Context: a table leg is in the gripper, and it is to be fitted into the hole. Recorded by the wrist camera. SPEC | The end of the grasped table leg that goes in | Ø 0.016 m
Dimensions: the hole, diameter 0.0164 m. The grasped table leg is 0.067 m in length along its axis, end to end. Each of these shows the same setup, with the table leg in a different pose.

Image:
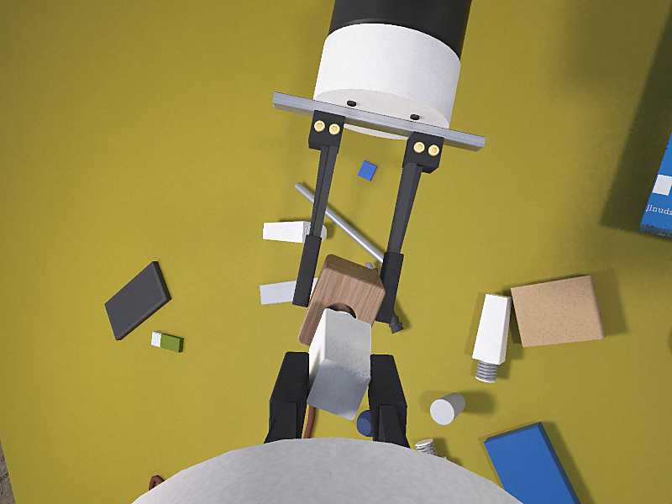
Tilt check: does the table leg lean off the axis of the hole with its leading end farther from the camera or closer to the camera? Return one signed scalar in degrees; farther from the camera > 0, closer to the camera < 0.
0

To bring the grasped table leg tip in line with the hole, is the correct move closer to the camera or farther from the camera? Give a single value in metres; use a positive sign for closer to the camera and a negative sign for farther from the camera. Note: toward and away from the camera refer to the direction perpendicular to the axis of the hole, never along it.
-0.0016

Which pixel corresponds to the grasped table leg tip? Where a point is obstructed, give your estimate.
(340, 327)

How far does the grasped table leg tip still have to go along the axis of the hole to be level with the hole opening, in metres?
0.0168 m

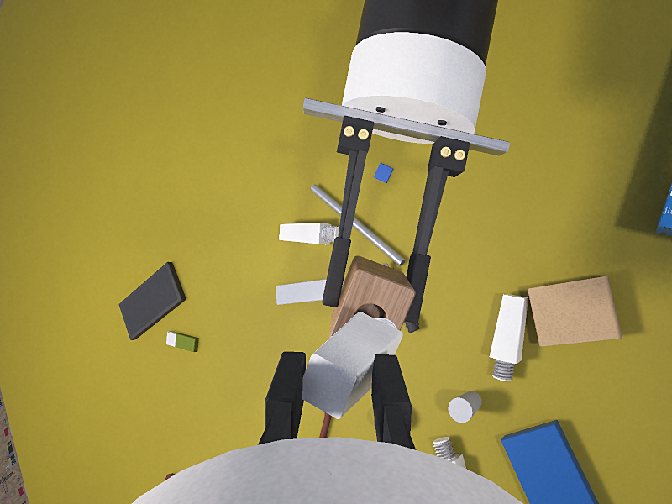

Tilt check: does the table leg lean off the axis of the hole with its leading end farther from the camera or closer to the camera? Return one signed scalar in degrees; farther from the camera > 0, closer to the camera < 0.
+7

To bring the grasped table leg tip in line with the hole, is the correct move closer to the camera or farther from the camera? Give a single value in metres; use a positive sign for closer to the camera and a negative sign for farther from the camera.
-0.0006

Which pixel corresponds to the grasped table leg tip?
(382, 333)

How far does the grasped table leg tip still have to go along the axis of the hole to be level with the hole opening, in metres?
0.0272 m

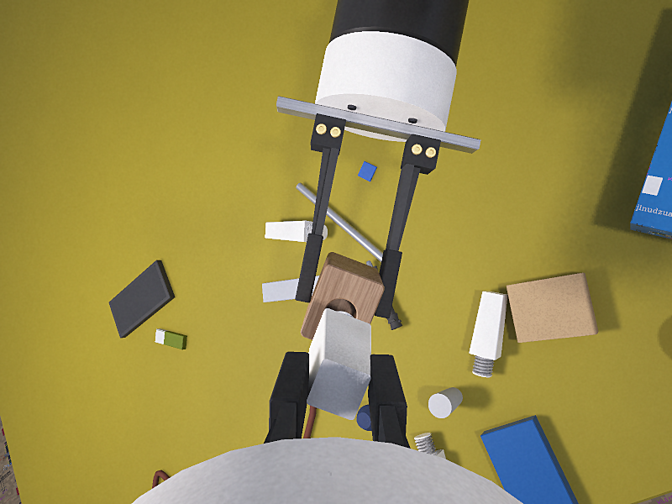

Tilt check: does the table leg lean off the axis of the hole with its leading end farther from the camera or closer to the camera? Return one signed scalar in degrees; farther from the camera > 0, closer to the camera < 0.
0

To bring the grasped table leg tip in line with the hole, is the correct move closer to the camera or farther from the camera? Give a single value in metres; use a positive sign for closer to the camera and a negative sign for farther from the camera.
-0.0020

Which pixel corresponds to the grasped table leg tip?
(340, 327)

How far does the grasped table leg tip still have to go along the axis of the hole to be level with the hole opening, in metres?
0.0279 m

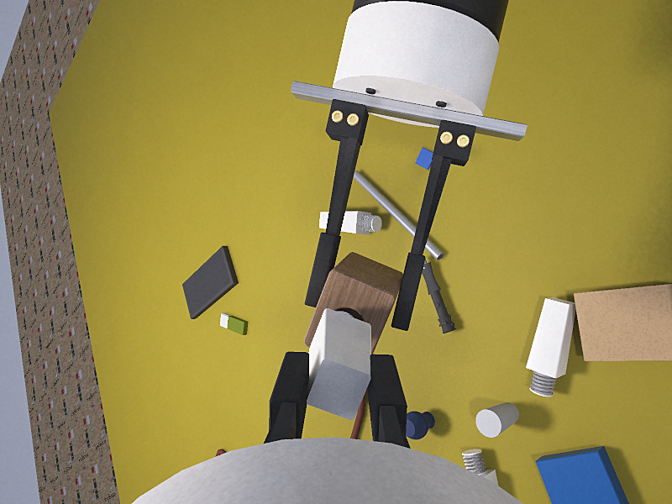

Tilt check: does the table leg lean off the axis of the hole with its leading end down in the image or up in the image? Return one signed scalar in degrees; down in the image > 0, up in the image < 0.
+2

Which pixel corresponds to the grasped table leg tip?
(340, 327)

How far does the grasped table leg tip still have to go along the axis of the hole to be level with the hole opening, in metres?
0.0031 m

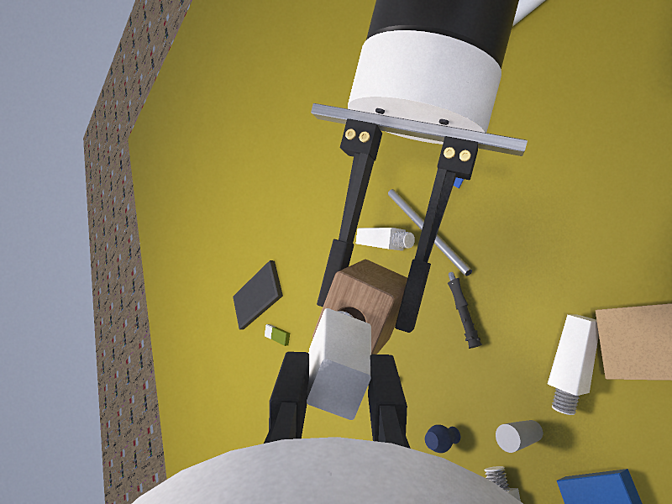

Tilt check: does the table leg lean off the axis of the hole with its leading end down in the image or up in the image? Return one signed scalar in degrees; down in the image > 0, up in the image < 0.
-1

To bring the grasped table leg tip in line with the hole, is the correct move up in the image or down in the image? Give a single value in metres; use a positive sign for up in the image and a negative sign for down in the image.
-0.0043

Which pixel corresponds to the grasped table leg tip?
(340, 327)

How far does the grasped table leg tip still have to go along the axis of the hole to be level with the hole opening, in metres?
0.0218 m

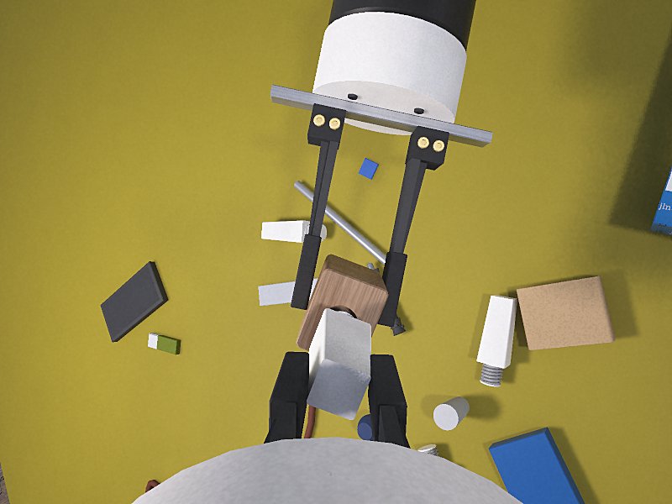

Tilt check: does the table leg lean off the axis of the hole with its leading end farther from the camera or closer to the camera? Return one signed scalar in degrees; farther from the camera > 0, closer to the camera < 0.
0

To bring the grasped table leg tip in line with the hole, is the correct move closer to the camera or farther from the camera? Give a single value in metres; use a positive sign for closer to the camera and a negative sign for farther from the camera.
0.0000

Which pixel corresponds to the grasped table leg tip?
(340, 327)

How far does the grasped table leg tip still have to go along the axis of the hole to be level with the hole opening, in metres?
0.0056 m
